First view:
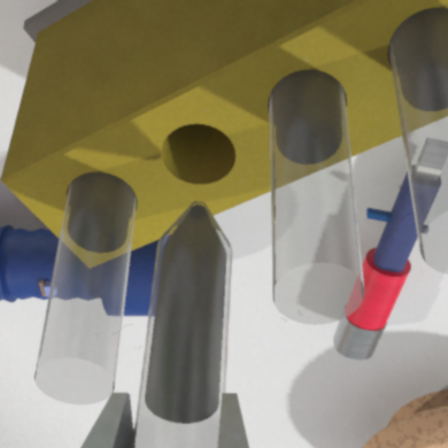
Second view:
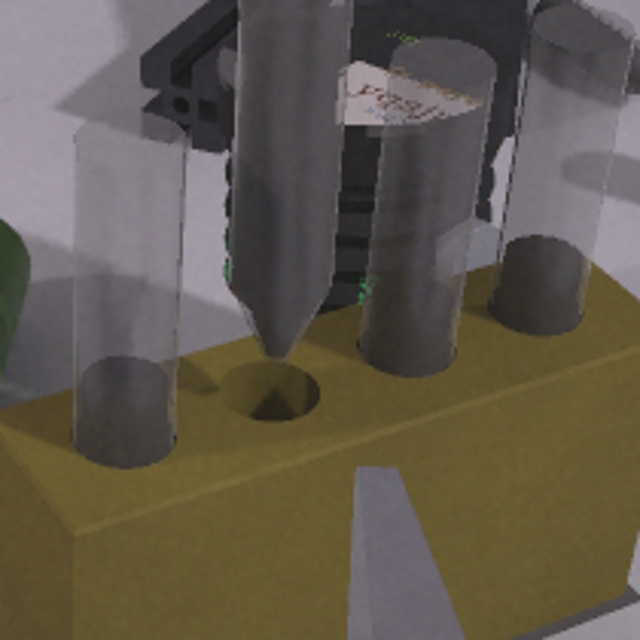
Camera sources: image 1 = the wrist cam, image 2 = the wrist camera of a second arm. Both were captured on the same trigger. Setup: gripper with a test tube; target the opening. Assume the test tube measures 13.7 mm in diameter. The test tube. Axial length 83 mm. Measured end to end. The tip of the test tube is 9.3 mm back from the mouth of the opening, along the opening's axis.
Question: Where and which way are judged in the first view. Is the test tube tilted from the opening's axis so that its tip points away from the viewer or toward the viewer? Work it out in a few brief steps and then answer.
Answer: Tip at (198, 208)
50 mm back along its center line: (180, 419)
If it were straight, that would be at (187, 428)
The difference has a component of 8.2 px toward the viewer
At about 3.49 px/mm, that's 8.2 / 3.49 = 2.3 mm
Its back end leans asin(2.3 / 50) = 3° that way, so its tip points away from the viewer
Final answer: Away
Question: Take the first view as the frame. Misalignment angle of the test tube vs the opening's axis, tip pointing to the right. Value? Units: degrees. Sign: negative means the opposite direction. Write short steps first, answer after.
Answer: Tip at (198, 208)
50 mm back along its center line: (180, 419)
If it were straight, that would be at (187, 428)
The difference has a component of 7.1 px to the left
At about 6.45 px/mm, that's 7.1 / 6.45 = 1.1 mm
Its back end leans asin(1.1 / 50) = 1° that way, so its tip points to the right
Final answer: +1
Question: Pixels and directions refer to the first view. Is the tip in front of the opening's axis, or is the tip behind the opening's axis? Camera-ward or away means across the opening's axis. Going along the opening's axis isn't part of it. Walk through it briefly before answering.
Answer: The first view: tip at (198, 208), opening at (198, 155)
The second view: tip at (276, 357), opening at (269, 390)
Let g be the gap along the axis, d the offset away from the first view's camera, and s the offset to the right in the first view
s ≈ 0.6 mm
In the first view it looks 9.6 mm out along the axis: 0.63 g + 0.78 d = 9.6
In the second view it looks 4.6 mm out along the axis: 0.8 g - 0.6 d - 0.01 s = 4.6
Solving: g = 9.3 mm, d = 4.8 mm
Final answer: Behind
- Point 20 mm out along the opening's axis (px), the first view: (194, 228)
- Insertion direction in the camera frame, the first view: [0.00, -0.83, 0.56]
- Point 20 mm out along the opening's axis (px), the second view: (279, 271)
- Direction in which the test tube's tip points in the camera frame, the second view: [-0.03, 0.79, 0.61]
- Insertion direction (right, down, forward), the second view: [-0.05, 0.76, 0.65]
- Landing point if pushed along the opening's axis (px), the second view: (271, 411)
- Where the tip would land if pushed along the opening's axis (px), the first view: (200, 175)
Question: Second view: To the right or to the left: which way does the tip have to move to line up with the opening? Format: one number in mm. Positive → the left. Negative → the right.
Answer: +0.5
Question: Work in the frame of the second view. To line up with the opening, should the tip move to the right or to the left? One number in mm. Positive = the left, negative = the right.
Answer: +0.5
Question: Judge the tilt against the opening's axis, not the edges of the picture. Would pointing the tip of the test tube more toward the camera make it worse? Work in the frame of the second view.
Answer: Yes
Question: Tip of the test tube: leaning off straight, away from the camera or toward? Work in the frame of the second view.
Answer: Toward
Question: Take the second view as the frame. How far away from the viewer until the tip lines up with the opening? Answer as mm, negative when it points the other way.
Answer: +4.8
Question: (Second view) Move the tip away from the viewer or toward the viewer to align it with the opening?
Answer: Away
